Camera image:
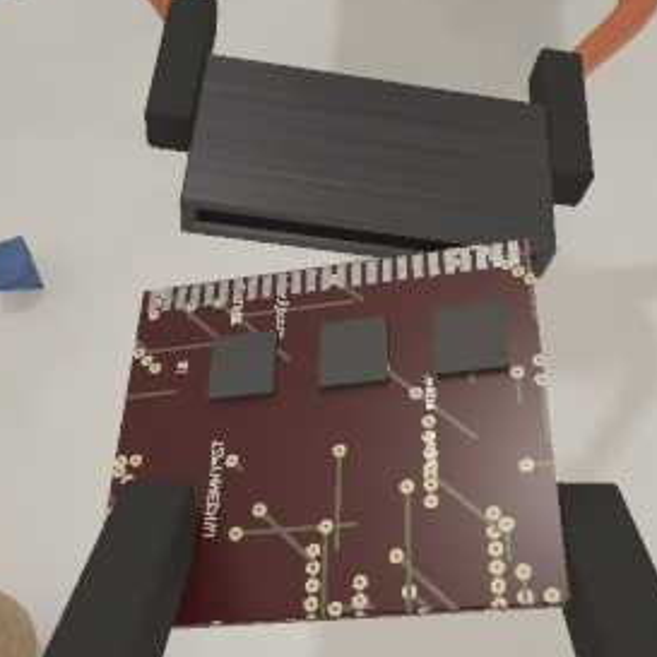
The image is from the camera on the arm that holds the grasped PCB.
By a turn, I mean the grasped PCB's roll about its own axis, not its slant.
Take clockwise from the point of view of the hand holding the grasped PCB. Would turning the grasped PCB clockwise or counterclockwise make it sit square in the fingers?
Clockwise
